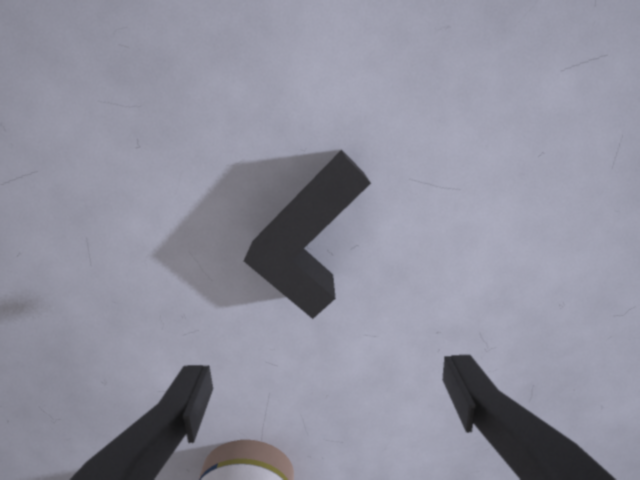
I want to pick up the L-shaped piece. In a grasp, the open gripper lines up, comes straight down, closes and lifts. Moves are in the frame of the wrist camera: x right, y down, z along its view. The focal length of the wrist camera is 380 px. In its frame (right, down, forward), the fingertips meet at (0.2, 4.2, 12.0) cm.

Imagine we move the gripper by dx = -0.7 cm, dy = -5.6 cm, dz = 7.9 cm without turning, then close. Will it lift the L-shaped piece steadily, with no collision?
Yes.

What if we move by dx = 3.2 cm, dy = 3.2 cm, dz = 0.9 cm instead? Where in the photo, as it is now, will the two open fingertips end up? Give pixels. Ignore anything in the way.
(313, 459) and (528, 451)

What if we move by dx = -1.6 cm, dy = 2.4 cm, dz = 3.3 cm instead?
(195, 406) and (376, 399)

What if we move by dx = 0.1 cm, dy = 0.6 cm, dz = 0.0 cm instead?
(214, 394) and (444, 385)
